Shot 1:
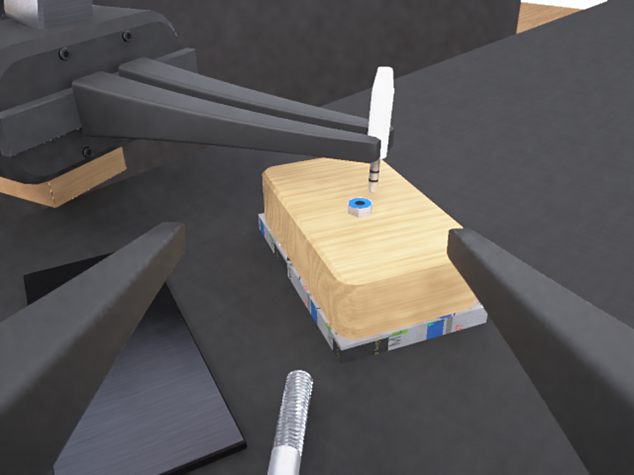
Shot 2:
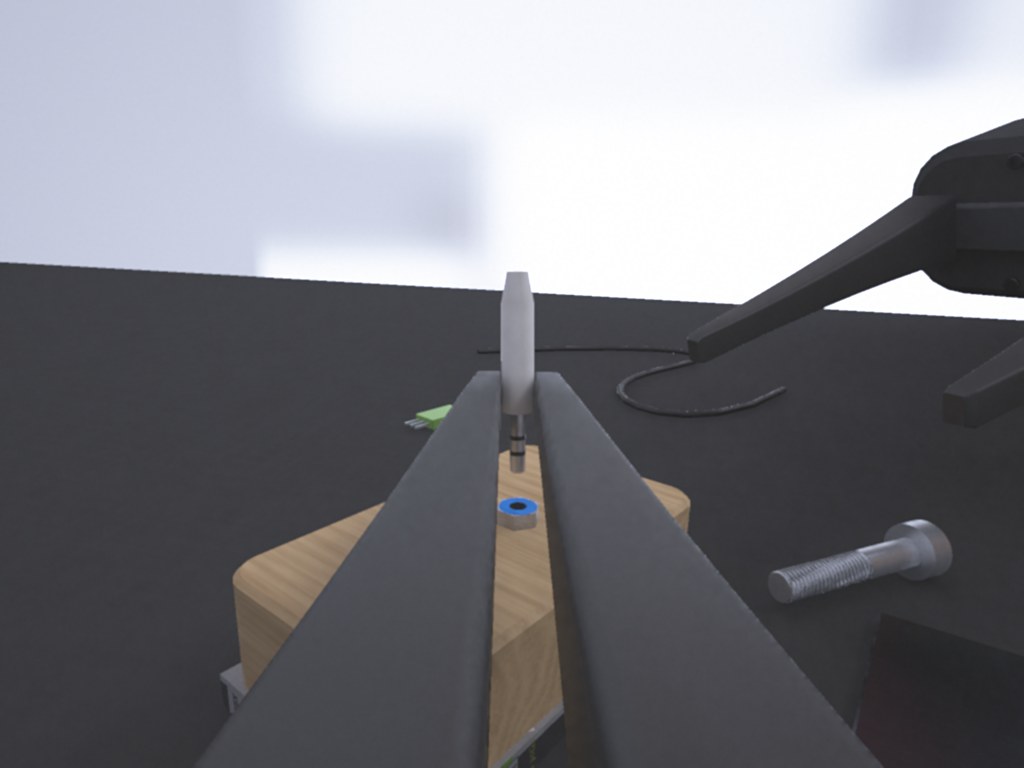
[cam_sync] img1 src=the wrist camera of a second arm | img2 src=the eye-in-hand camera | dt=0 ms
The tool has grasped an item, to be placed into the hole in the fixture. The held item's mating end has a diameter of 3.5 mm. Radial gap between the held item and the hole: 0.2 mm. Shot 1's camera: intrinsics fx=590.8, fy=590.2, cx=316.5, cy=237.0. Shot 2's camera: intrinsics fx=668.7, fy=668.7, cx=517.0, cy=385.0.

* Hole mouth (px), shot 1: (360, 203)
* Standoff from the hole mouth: 5.9 mm
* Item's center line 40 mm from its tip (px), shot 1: (384, 80)
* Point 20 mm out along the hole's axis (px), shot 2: (520, 418)
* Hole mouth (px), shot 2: (517, 506)
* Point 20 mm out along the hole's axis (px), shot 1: (361, 152)
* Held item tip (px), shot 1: (372, 191)
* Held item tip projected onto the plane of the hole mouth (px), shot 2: (517, 497)
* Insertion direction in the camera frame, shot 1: [0.02, 0.85, 0.52]

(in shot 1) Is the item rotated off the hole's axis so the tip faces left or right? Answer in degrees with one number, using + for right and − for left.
-3.7

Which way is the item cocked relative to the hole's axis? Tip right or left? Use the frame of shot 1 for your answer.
Left
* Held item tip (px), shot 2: (517, 472)
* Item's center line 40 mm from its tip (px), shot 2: (517, 288)

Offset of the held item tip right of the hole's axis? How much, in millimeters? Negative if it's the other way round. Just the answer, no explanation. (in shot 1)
4.3

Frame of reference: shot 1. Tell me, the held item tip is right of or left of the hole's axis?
Right
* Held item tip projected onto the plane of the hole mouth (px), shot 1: (371, 205)
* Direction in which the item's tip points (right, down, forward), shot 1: [-0.05, 0.85, 0.53]

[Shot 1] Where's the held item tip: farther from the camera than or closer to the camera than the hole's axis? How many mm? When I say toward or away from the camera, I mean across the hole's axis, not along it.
Closer, 1.7 mm

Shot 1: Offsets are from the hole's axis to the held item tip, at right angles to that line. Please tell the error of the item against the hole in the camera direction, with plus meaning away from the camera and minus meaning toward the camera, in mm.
-1.7 mm

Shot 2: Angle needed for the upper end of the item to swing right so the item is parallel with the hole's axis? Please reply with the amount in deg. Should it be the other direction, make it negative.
1.5

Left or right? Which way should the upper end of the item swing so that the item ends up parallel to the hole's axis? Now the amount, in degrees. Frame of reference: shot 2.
Right, 1.5°
